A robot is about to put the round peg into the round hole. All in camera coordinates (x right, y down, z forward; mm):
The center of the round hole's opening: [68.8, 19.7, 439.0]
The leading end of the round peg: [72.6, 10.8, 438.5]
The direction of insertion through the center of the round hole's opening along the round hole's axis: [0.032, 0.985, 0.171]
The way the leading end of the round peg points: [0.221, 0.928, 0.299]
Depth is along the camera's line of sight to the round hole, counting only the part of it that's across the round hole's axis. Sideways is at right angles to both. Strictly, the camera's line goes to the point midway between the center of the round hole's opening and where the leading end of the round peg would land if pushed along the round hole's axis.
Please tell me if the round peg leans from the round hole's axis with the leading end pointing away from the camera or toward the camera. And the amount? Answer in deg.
away, 10 deg
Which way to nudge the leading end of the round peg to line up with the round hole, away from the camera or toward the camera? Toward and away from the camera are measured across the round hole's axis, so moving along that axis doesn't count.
toward
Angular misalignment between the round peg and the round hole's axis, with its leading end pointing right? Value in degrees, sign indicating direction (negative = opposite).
10
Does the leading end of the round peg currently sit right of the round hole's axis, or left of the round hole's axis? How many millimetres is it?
right, 3.9 mm
